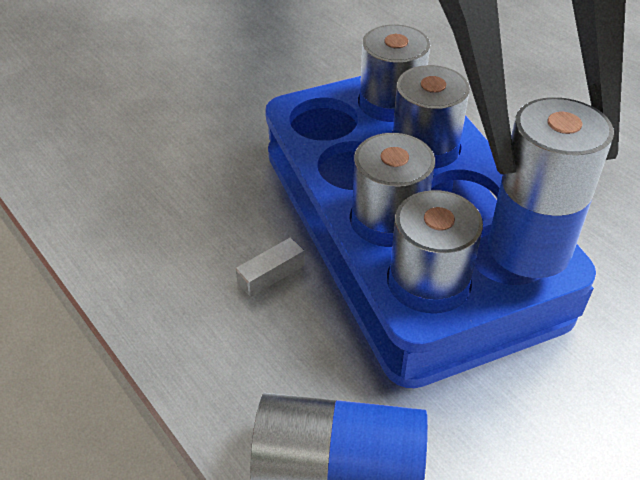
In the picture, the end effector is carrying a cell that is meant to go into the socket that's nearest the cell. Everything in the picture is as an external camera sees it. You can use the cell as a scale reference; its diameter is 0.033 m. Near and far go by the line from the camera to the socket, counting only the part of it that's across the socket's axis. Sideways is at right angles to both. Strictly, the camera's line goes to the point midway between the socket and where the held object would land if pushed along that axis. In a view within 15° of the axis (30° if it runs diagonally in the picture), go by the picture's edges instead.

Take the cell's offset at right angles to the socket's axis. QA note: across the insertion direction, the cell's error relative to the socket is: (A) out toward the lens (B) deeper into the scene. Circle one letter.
A

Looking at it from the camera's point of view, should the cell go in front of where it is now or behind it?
behind

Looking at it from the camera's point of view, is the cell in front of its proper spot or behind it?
front

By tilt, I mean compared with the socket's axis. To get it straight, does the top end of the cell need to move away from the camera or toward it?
Toward

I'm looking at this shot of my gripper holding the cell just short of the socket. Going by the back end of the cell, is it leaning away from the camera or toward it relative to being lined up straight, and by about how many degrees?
Away from the camera, 2°

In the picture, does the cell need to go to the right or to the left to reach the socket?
It needs to go to the left.

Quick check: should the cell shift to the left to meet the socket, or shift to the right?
It should shift to the left.

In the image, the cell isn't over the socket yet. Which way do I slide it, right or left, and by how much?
Left, 7.3 mm
